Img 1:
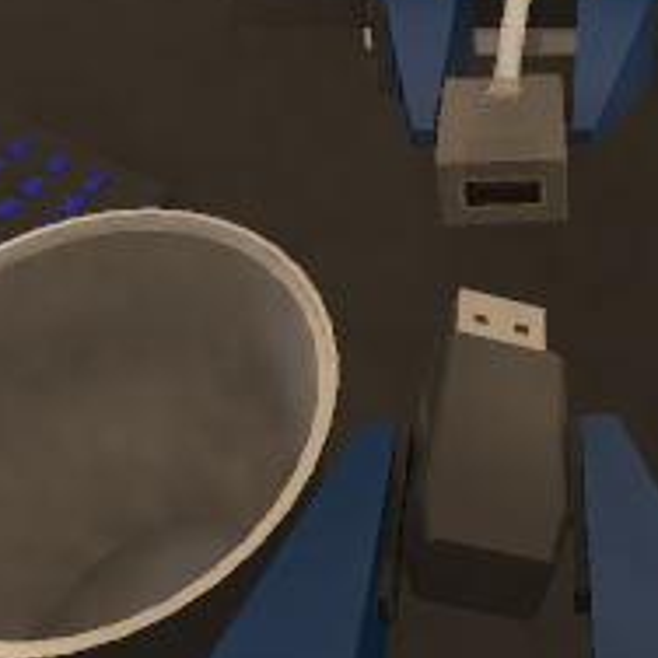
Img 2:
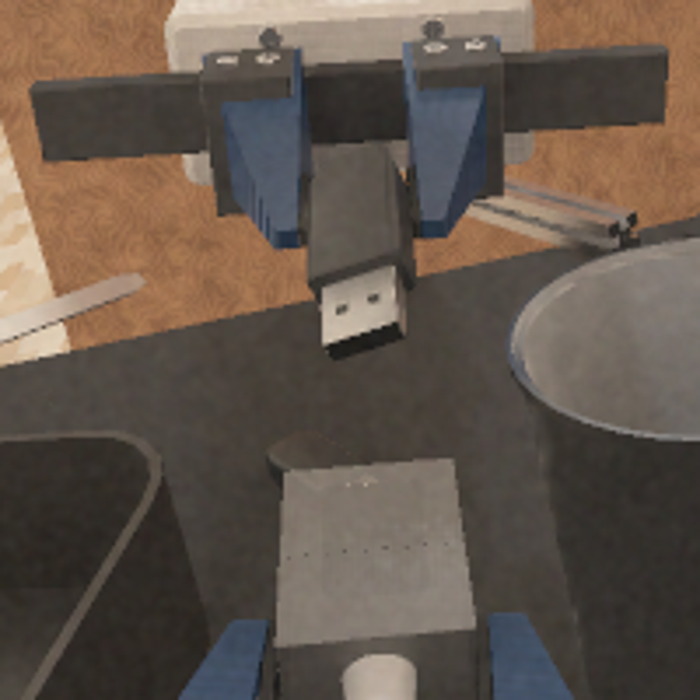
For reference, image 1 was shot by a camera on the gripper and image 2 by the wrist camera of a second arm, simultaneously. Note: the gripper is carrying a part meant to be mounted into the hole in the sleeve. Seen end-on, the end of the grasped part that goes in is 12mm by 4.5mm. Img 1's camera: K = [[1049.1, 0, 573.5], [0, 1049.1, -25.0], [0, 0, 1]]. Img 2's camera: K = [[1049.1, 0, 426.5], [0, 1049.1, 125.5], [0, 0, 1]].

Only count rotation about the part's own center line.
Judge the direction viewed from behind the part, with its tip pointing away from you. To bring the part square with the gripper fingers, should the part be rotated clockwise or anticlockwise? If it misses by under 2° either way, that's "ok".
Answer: anticlockwise
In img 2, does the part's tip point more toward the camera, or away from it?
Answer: toward
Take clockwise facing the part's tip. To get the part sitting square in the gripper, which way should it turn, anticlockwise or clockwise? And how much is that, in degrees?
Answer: 19° clockwise
